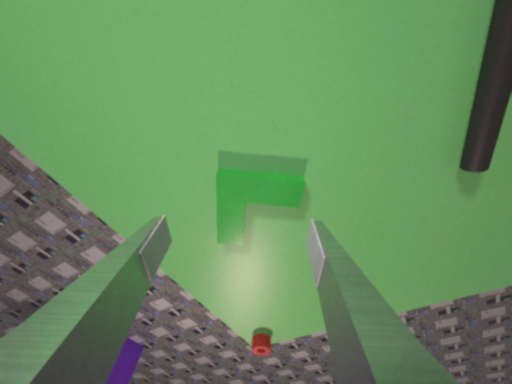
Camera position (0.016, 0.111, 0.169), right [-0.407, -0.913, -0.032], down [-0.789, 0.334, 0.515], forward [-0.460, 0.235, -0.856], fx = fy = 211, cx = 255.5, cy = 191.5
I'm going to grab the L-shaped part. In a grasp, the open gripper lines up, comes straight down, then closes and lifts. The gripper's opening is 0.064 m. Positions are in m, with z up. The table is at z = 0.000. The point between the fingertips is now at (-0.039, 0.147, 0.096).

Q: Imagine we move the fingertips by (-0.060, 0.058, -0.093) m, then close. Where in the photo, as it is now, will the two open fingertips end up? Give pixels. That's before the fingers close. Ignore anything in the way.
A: (192, 226) and (254, 228)

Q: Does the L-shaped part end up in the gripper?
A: Yes.

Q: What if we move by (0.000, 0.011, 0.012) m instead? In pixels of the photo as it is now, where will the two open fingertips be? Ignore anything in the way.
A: (137, 255) and (289, 259)

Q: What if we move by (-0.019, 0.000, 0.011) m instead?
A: (183, 274) and (325, 279)
